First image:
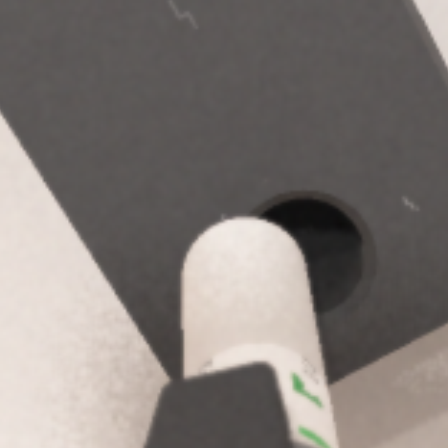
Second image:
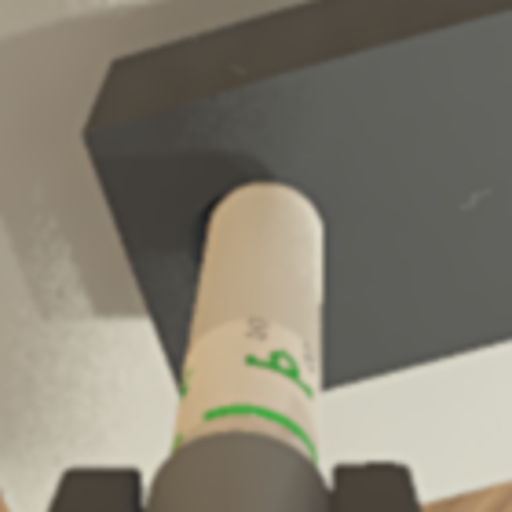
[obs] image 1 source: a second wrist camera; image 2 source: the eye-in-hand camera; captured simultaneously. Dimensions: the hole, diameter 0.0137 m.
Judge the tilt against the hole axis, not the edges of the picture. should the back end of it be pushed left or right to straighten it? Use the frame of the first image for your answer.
left

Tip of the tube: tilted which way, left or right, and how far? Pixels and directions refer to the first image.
2° to the left

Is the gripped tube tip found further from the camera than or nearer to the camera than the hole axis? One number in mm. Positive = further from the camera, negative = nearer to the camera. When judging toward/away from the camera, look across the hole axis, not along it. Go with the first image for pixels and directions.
-2

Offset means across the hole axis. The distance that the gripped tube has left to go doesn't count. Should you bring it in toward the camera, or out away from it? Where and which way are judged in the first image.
Out away from it
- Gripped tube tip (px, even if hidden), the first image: x=244, y=274
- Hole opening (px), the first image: x=303, y=262
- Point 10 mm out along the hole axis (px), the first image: x=305, y=294
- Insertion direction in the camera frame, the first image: [0.00, -0.49, 0.87]
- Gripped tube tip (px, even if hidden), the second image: x=266, y=232
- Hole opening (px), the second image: x=242, y=248
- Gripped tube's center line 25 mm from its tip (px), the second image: x=256, y=333
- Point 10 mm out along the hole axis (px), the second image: x=239, y=281
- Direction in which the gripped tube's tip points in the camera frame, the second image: [0.01, -0.44, 0.90]
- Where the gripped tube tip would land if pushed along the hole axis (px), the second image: x=267, y=203
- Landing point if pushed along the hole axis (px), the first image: x=245, y=246
